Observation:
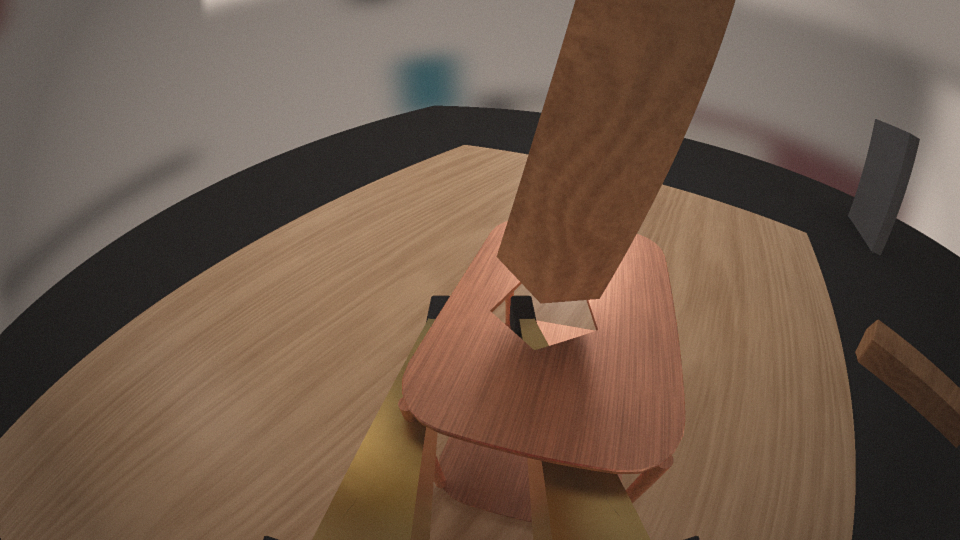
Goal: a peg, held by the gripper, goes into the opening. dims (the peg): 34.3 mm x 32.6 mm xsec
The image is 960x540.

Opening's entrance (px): [546, 308]
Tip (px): [550, 270]
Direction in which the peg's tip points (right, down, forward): [-0.22, 0.75, 0.62]
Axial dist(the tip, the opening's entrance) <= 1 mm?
No
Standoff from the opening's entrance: 13.6 mm
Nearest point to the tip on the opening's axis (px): [549, 276]
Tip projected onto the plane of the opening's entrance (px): [547, 303]
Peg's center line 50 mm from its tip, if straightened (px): [558, 109]
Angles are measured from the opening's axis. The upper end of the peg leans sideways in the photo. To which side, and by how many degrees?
Right, 16°
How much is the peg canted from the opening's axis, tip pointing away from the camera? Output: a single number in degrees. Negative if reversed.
+1
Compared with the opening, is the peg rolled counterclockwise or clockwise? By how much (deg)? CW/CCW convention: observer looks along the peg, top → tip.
Clockwise, 1 deg
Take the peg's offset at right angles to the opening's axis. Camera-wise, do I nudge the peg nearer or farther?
nearer
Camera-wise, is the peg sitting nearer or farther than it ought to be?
farther
